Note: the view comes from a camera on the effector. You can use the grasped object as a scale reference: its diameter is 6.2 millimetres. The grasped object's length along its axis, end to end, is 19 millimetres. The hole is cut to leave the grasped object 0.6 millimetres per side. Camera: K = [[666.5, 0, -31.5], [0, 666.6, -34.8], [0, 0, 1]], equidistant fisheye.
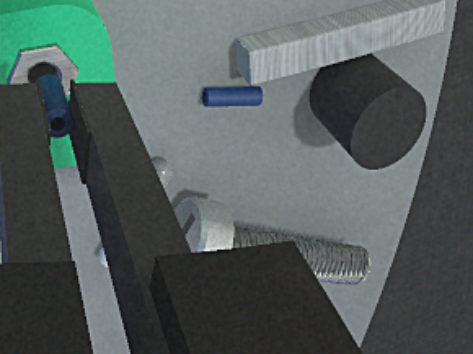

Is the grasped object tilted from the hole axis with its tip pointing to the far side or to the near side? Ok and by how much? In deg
Far side, 6 degrees

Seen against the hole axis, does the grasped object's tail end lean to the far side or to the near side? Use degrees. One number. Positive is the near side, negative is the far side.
6

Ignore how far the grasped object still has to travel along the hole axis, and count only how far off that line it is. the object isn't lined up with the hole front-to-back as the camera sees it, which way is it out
forward, toward the camera

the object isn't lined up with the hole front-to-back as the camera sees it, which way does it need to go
back, away from the camera
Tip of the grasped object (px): [48, 87]
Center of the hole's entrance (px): [43, 78]
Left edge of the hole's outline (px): [28, 82]
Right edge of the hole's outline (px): [58, 74]
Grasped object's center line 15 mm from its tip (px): [55, 114]
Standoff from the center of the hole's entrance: 10.7 mm
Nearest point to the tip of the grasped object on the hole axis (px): [48, 100]
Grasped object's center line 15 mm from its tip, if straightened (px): [56, 121]
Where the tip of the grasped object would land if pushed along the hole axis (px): [43, 66]
